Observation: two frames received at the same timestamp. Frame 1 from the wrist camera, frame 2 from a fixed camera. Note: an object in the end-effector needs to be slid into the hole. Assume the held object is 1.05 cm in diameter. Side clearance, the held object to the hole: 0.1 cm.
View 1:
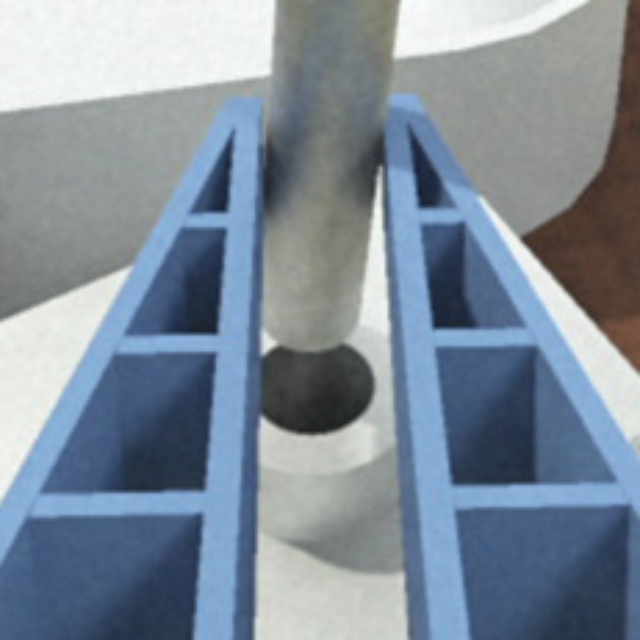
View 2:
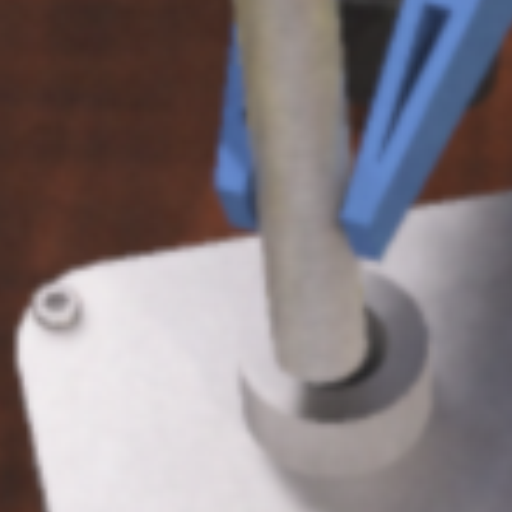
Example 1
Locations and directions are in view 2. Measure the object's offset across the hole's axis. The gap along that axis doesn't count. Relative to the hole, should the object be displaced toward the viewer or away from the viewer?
Away from the viewer
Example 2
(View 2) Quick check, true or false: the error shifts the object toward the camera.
True
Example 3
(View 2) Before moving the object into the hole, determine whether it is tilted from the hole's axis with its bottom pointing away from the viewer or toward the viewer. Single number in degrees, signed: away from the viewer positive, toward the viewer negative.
-7.5
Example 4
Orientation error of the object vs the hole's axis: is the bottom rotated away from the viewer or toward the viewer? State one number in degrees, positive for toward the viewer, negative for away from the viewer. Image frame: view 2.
7.5
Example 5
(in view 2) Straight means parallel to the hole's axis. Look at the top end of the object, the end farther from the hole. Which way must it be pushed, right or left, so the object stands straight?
Right
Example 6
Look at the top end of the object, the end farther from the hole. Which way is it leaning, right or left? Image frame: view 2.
Left
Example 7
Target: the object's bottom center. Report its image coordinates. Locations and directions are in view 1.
(308, 307)
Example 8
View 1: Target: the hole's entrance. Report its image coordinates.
(312, 384)
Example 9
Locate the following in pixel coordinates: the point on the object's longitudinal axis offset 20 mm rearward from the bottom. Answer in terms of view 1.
(320, 183)
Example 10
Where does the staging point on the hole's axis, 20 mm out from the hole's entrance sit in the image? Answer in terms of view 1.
(308, 248)
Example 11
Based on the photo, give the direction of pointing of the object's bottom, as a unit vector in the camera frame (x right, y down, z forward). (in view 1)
[-0.06, 0.66, 0.75]
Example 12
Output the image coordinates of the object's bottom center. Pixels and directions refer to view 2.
(319, 347)
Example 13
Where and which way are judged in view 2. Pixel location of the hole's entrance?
(333, 342)
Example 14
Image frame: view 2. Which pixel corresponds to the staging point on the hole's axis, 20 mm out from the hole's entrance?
(327, 237)
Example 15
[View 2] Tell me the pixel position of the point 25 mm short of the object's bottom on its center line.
(304, 189)
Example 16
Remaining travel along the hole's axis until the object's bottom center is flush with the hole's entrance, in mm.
6 mm
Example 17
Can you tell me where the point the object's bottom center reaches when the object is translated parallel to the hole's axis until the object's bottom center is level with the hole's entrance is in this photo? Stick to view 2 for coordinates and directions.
(321, 378)
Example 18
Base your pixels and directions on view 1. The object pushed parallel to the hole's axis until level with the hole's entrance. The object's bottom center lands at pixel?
(309, 346)
